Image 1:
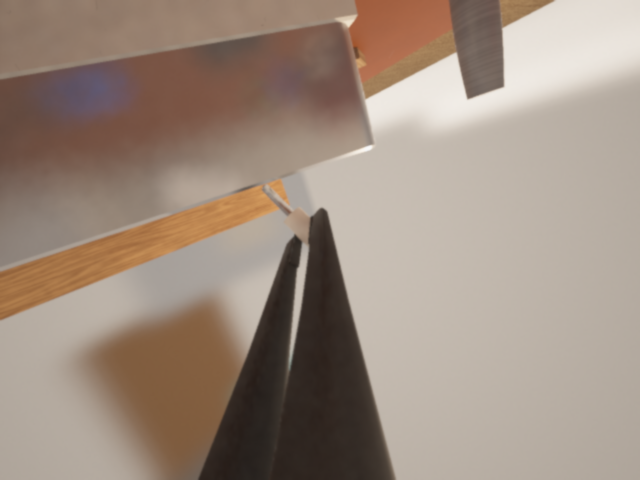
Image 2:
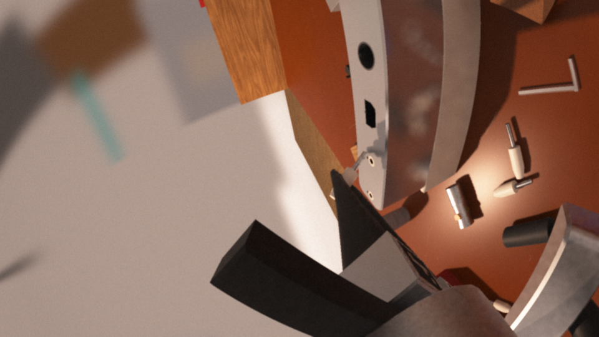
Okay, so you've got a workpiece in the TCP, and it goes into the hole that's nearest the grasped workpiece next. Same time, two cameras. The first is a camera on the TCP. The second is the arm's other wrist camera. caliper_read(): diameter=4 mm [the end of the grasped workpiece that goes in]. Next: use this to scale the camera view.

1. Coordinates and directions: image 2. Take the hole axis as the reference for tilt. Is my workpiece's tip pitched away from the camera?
Yes.
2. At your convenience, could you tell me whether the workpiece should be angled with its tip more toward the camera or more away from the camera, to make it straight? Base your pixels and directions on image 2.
Toward
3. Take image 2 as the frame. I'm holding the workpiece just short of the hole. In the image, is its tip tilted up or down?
Up
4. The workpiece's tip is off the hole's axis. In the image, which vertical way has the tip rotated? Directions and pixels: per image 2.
Up
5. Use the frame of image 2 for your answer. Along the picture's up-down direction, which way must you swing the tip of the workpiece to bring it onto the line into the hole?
Downward
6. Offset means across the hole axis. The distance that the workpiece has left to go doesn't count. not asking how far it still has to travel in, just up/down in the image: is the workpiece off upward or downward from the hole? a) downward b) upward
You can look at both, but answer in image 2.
b
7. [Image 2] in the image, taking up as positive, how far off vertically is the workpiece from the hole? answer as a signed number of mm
+7.9 mm
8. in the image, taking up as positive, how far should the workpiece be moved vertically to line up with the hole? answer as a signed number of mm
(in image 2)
-7.9 mm
